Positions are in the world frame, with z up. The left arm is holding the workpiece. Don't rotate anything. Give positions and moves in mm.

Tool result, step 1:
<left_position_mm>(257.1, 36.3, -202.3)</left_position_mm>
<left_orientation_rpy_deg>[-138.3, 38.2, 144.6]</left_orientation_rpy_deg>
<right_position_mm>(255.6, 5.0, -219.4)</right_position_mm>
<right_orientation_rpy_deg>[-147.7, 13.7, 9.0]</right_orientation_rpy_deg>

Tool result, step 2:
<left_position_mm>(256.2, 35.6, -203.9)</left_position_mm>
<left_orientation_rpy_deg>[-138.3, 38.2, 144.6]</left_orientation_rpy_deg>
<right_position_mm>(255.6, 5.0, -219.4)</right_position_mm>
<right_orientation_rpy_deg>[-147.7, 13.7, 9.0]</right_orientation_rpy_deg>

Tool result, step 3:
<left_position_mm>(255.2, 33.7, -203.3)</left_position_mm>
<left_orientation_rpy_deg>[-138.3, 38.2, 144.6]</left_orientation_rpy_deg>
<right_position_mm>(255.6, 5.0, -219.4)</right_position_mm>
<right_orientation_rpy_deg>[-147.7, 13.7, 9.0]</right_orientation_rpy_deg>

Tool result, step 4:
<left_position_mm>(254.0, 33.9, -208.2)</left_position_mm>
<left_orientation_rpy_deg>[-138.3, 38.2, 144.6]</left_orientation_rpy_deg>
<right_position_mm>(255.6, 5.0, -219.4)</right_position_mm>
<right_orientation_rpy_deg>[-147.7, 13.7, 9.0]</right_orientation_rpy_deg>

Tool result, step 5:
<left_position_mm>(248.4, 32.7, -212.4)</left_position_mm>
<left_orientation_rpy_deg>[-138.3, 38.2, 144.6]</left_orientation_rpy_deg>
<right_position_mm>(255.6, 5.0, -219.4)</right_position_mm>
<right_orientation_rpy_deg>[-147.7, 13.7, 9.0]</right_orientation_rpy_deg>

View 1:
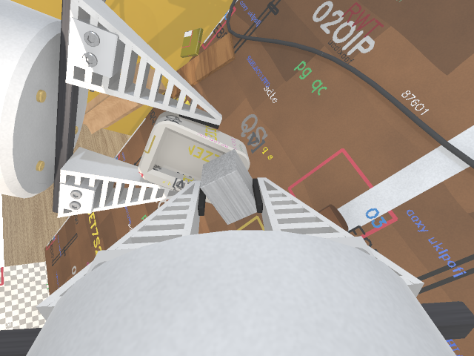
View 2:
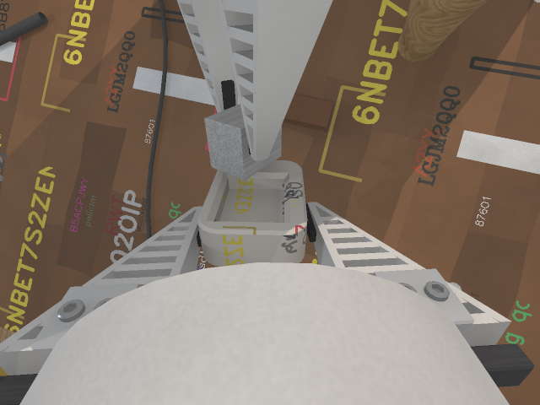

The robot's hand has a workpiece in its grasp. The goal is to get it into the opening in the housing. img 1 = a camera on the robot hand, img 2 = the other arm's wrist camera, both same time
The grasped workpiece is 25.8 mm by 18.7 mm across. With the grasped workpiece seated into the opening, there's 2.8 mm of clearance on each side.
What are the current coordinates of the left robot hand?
(248.4, 32.7, -212.4)
